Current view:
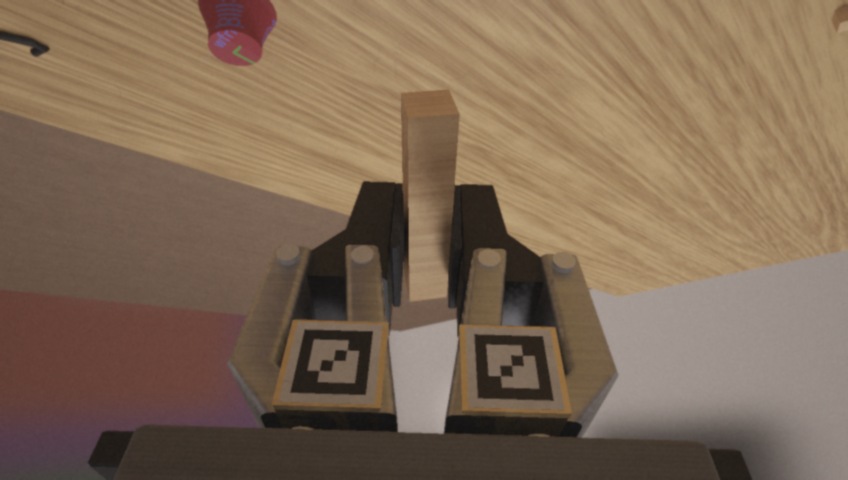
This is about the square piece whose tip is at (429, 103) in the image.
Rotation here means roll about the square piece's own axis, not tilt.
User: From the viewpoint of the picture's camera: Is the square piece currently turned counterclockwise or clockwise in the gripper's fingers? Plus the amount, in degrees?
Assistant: 11° counterclockwise
